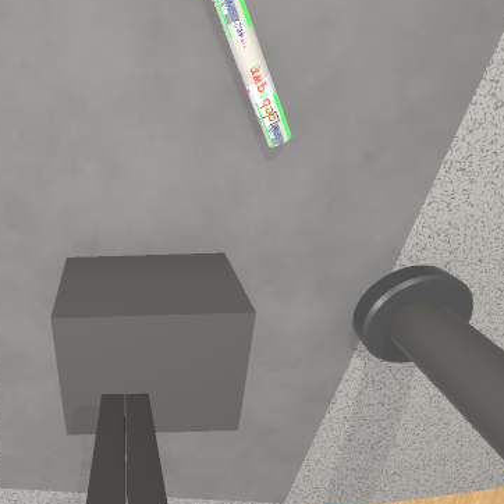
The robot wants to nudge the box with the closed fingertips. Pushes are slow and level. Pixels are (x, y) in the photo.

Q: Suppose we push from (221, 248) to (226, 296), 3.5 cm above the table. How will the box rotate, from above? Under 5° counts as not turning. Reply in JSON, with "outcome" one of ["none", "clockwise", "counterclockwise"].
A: {"outcome": "clockwise"}

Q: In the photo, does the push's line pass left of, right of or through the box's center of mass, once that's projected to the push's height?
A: Right of it

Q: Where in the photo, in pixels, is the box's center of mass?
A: (148, 340)

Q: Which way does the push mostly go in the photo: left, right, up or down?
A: down
